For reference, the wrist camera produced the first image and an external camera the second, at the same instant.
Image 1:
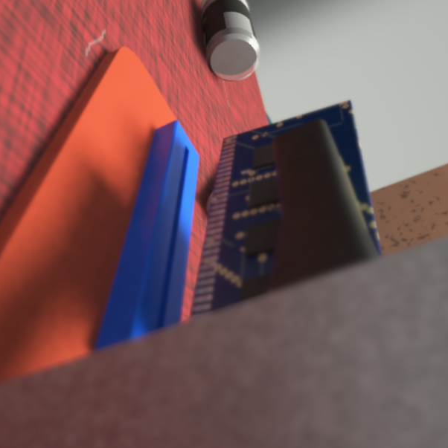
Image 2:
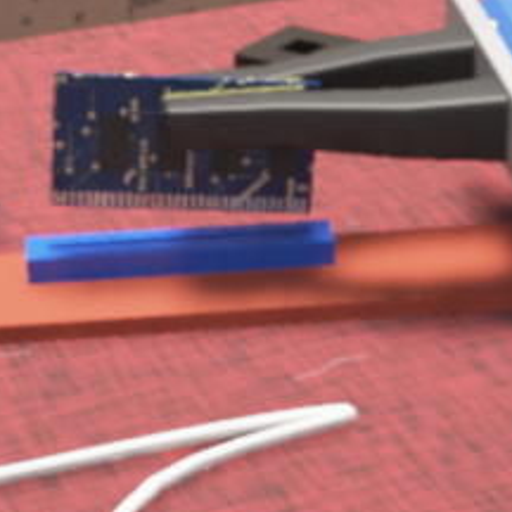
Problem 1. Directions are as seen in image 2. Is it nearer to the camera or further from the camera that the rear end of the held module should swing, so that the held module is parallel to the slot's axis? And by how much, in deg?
4 degrees nearer

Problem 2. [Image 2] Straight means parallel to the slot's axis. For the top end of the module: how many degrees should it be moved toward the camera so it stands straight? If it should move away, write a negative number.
+4°

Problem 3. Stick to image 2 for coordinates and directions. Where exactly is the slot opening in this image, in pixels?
(180, 238)

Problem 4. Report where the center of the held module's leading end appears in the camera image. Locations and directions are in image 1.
(208, 221)

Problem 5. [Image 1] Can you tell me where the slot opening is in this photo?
(176, 219)

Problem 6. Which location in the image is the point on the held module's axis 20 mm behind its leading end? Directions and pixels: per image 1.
(297, 199)

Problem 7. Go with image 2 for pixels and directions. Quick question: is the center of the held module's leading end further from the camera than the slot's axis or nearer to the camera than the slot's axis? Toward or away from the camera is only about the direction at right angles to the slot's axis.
Further

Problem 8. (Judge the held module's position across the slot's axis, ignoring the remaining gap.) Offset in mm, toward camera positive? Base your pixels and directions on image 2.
-2.9 mm

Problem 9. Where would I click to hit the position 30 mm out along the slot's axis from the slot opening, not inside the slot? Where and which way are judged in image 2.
(172, 126)

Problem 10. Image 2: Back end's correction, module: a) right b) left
b

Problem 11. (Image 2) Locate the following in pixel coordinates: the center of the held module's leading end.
(181, 209)

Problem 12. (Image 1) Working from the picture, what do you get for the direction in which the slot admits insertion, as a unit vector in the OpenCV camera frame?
[-0.89, 0.36, 0.28]

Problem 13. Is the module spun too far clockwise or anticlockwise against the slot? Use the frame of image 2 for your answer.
anticlockwise

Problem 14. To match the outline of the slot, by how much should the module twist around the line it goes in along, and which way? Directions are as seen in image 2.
Clockwise, 2°.

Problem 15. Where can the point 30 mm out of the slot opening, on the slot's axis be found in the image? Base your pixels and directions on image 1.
(304, 169)

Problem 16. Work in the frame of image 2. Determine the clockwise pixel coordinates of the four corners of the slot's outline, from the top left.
(51, 244), (306, 228), (307, 232), (51, 248)

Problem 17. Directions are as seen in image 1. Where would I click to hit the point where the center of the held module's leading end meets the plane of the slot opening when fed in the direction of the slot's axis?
(182, 231)

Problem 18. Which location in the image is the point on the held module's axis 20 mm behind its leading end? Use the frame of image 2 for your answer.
(185, 132)

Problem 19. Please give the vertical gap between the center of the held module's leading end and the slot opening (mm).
6.6

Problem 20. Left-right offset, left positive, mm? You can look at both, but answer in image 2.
-0.9 mm

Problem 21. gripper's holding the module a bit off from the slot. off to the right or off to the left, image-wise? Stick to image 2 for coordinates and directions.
to the right

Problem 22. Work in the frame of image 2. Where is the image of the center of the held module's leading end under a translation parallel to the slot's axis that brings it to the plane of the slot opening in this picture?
(183, 233)

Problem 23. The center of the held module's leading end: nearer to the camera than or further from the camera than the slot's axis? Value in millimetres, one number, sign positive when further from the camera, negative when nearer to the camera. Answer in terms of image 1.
0.7

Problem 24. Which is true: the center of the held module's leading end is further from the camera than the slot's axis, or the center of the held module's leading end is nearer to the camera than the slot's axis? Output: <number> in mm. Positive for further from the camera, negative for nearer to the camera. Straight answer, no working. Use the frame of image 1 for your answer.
0.7
